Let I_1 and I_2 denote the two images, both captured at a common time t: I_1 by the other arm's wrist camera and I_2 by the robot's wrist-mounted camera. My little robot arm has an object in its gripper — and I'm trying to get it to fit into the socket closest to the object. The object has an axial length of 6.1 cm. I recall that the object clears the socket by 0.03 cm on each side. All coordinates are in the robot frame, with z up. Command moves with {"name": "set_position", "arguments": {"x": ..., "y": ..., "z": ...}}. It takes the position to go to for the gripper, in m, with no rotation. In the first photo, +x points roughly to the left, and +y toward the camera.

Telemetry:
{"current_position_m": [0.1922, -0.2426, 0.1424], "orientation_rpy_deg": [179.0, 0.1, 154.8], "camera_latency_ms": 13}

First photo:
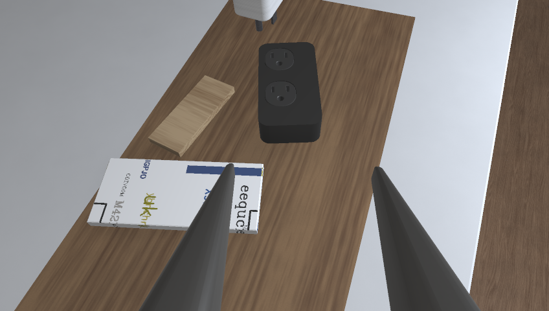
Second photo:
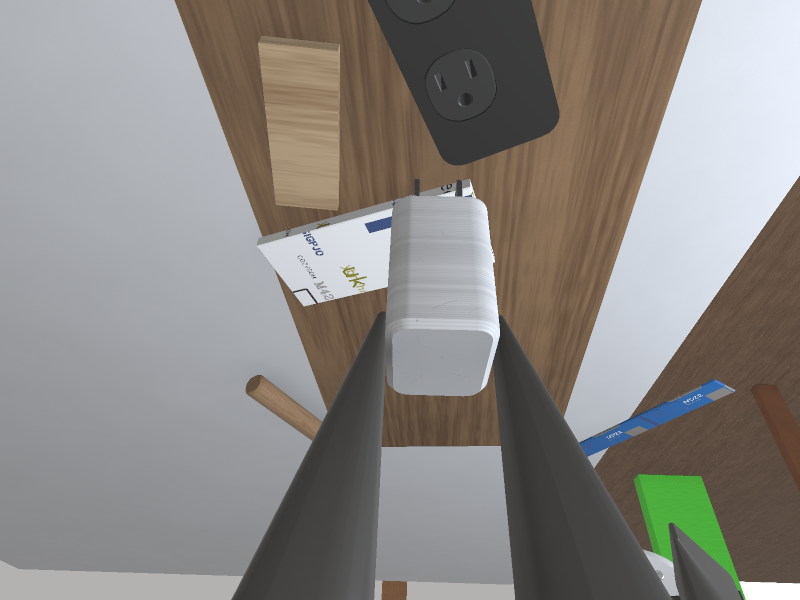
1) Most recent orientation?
[179.0, 0.1, 154.8]
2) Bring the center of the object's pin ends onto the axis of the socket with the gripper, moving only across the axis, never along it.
{"name": "set_position", "arguments": {"x": 0.1814, "y": -0.2404, "z": 0.1424}}
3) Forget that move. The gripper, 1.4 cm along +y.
{"name": "set_position", "arguments": {"x": 0.1922, "y": -0.2286, "z": 0.1424}}
